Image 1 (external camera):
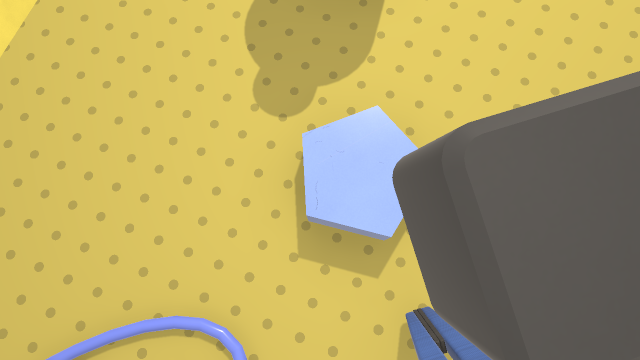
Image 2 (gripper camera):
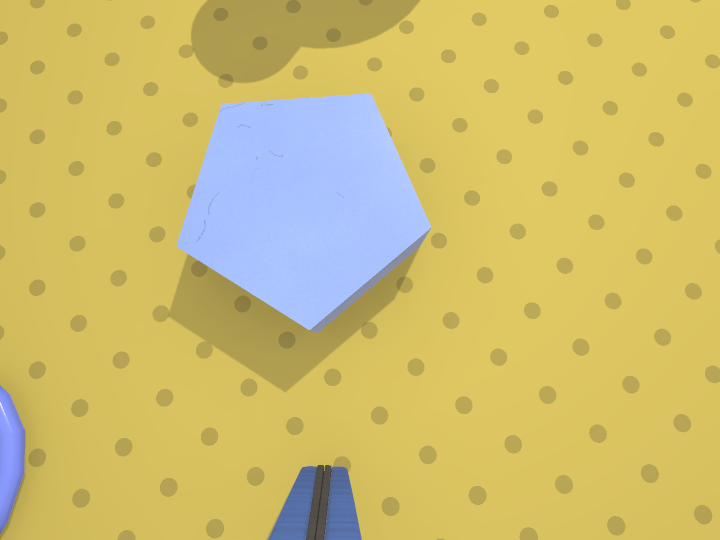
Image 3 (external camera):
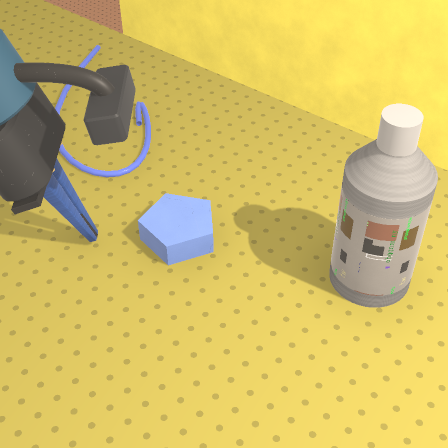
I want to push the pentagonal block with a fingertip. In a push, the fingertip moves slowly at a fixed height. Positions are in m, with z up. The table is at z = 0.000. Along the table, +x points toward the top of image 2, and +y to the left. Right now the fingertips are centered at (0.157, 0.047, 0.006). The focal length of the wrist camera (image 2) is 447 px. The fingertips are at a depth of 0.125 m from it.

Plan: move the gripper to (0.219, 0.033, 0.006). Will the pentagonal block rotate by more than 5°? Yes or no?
Yes

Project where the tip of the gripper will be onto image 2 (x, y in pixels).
(371, 254)

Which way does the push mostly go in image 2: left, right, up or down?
up

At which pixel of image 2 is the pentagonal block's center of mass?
(307, 210)

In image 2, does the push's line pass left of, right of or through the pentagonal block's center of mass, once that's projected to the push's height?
Right of it

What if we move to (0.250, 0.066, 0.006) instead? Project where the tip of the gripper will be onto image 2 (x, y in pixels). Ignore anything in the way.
(266, 159)
